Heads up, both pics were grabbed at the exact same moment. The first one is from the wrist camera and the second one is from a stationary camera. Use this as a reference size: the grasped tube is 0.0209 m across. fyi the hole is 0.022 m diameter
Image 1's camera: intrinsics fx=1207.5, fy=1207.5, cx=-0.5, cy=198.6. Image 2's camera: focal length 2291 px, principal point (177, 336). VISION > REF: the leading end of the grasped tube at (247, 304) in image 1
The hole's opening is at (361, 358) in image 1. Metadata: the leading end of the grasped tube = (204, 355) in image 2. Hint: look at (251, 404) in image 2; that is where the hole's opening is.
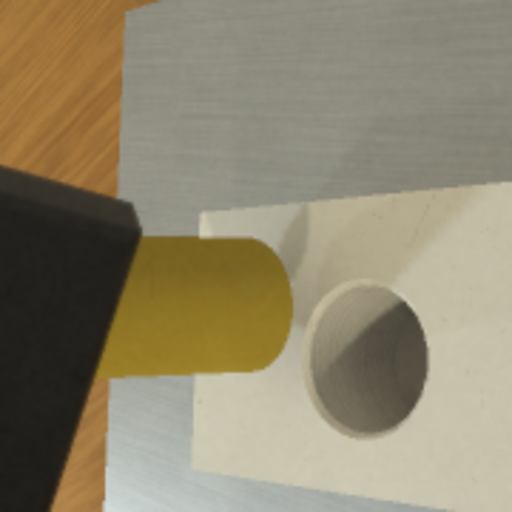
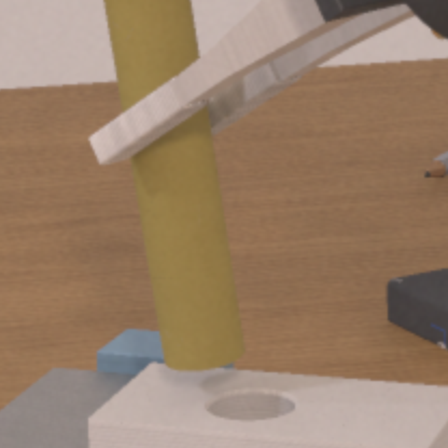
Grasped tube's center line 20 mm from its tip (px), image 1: (141, 305)
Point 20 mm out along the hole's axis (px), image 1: (266, 352)
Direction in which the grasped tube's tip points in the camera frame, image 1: [0.88, 0.03, 0.47]
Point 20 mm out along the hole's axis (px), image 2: (249, 328)
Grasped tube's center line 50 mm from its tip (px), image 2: (174, 168)
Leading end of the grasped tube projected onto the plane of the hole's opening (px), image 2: (206, 389)
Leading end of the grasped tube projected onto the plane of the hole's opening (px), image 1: (288, 308)
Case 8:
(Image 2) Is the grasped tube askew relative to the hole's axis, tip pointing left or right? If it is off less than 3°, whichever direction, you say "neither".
Right
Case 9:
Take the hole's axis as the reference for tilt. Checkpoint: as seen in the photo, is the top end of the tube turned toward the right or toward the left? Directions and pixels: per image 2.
left
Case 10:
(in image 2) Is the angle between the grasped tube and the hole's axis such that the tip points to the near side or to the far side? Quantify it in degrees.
Far side, 2°
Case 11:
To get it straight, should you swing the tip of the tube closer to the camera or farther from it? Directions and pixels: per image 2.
closer
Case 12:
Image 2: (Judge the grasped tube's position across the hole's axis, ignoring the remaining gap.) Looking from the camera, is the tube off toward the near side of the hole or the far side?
Far side
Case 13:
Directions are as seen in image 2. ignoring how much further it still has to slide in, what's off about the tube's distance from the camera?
it's too far
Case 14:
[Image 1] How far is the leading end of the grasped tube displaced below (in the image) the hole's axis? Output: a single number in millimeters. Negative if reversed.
-6.7
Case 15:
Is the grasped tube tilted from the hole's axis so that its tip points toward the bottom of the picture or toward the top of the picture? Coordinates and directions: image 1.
Up
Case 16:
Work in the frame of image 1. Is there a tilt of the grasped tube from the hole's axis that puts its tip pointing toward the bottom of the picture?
No
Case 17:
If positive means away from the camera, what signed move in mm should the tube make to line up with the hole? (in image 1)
-15.2 mm
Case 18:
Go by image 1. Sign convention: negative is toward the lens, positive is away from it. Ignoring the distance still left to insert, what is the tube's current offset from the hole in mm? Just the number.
15.2
